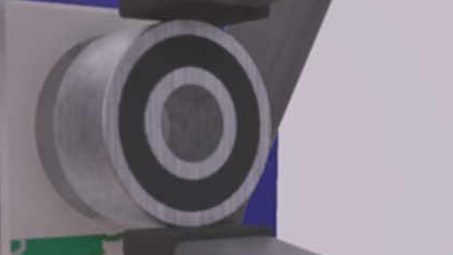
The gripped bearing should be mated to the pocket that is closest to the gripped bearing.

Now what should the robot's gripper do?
It's lined up and straight, so guide it straight in.
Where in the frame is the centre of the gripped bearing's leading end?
(139, 127)
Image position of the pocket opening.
(119, 129)
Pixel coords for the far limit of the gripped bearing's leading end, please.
(215, 121)
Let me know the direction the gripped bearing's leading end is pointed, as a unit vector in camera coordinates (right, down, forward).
[-0.60, -0.01, 0.80]
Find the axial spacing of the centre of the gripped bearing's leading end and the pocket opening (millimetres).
7.4 mm
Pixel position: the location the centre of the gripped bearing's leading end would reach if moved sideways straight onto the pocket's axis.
(139, 127)
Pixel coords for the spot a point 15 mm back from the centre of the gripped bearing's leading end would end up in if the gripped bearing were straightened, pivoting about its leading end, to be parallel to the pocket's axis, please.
(183, 124)
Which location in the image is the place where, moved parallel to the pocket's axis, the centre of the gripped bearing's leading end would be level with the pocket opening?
(119, 128)
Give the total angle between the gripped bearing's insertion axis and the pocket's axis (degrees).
0.1°
